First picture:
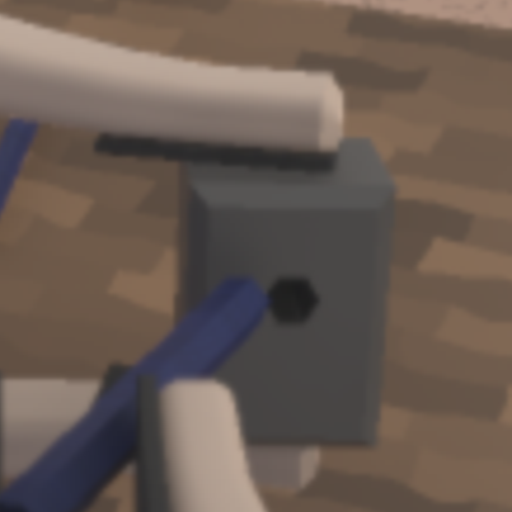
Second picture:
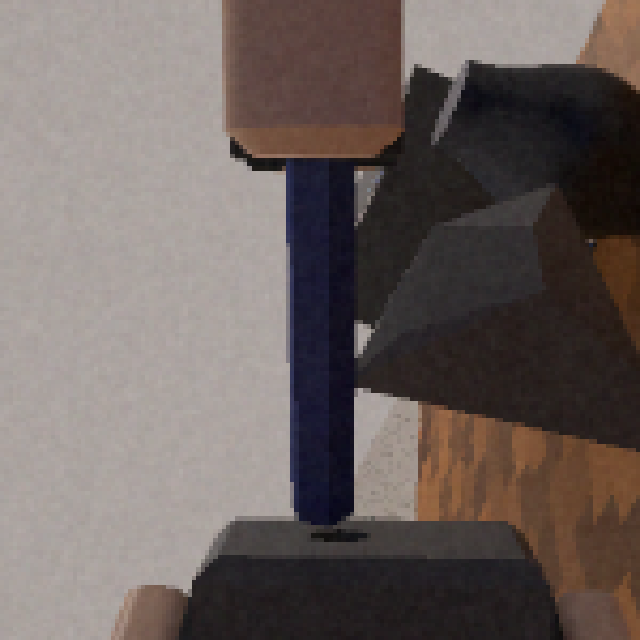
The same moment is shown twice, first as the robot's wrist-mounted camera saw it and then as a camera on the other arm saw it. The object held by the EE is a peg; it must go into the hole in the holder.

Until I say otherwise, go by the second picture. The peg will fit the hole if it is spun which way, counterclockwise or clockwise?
clockwise
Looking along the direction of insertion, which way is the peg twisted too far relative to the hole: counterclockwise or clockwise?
counterclockwise
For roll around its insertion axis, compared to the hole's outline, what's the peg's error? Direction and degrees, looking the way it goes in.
Counterclockwise 12.9°
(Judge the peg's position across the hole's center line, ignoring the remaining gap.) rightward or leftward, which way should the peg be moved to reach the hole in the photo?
rightward
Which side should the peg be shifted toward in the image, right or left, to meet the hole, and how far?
Right, 1.8 mm
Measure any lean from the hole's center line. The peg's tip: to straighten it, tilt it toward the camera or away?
Toward, by 26.1°.
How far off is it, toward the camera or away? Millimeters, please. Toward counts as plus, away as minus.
+6.6 mm
